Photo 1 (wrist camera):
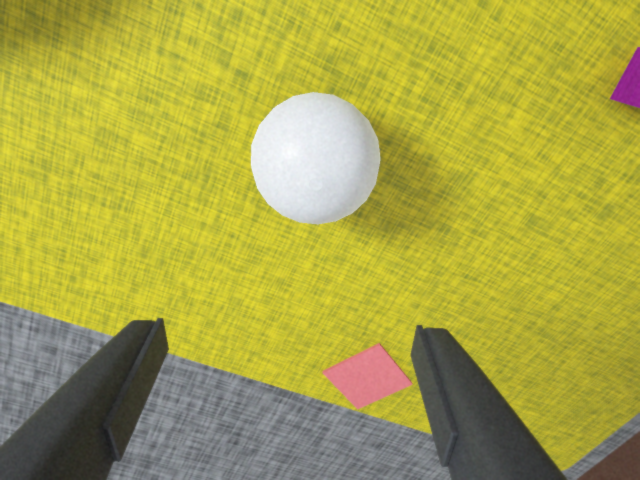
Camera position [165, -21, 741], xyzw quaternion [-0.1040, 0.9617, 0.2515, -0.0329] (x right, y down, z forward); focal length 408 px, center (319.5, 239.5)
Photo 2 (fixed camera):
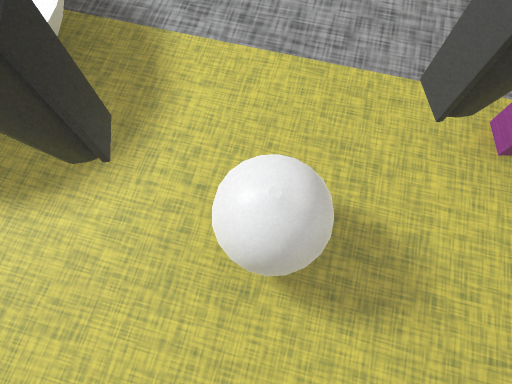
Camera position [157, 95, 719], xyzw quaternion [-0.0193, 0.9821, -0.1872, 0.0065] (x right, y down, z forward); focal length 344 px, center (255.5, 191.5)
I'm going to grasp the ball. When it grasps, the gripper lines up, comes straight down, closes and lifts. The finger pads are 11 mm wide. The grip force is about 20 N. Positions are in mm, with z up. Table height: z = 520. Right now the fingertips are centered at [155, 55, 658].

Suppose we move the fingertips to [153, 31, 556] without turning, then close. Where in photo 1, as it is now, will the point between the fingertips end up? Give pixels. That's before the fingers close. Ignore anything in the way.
[316, 145]

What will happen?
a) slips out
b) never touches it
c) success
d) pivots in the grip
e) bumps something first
c

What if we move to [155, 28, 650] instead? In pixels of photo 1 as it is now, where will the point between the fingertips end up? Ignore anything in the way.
[312, 235]

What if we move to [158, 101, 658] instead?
[257, 442]

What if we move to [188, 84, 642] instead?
[179, 350]

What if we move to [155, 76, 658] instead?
[277, 390]

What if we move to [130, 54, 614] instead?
[363, 262]

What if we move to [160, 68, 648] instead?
[270, 343]
